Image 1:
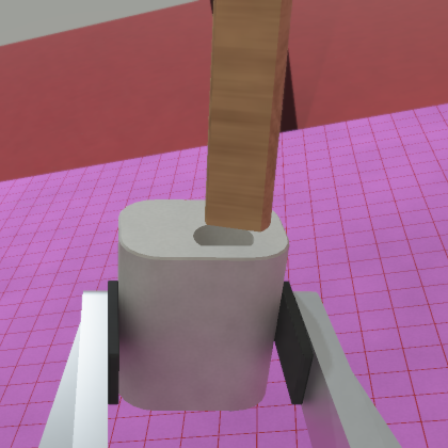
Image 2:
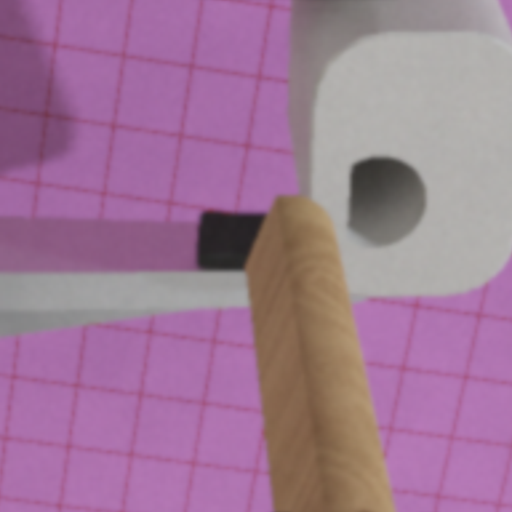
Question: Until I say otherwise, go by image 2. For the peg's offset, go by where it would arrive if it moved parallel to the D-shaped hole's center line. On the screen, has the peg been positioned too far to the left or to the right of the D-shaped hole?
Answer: It has been positioned too far to the left.
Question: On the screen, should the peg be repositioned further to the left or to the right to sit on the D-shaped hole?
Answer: It should be repositioned further to the right.
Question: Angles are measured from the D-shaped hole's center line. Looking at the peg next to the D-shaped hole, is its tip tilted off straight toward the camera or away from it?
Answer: Its tip is tilted off away from the camera.
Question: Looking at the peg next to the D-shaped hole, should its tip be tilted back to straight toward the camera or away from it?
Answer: Its tip should be tilted back toward the camera.
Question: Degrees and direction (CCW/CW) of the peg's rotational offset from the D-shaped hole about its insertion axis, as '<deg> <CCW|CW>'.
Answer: 21 CW
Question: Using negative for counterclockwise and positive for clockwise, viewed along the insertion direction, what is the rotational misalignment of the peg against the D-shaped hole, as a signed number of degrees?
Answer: +21°
